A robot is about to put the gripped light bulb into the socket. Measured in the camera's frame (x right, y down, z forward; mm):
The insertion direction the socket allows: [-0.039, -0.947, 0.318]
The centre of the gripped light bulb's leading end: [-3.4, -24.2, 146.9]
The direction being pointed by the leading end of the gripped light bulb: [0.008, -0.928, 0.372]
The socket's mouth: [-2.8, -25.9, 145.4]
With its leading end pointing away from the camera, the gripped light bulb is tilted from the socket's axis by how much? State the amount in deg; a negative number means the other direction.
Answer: 3.2
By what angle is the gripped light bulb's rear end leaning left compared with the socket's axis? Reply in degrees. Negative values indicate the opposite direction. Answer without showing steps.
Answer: 2.7
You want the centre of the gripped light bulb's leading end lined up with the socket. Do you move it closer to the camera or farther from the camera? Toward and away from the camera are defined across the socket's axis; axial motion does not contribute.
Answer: closer
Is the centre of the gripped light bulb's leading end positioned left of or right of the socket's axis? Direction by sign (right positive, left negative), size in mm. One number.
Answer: -1
